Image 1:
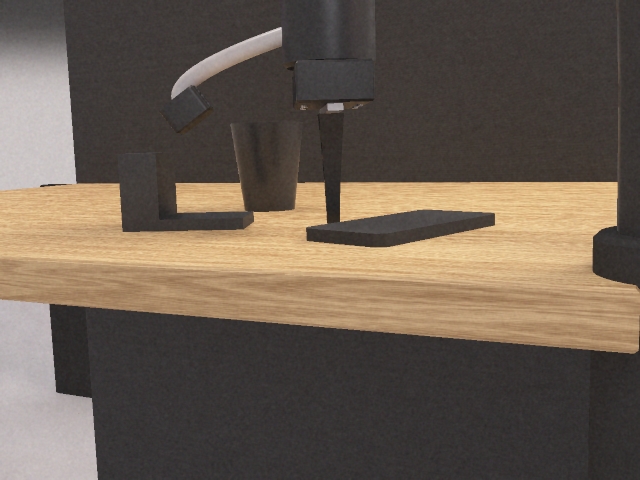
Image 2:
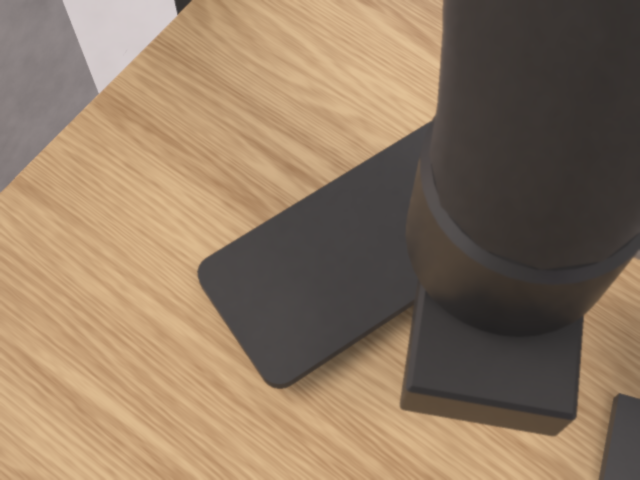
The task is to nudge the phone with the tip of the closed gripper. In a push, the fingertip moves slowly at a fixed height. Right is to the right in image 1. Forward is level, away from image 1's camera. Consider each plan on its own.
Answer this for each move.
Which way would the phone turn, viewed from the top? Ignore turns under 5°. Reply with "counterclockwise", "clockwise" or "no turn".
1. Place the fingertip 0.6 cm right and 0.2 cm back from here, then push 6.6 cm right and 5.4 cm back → counterclockwise
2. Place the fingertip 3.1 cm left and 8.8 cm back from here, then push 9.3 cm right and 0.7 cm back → counterclockwise
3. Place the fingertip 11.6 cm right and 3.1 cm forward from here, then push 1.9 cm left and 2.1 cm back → no turn
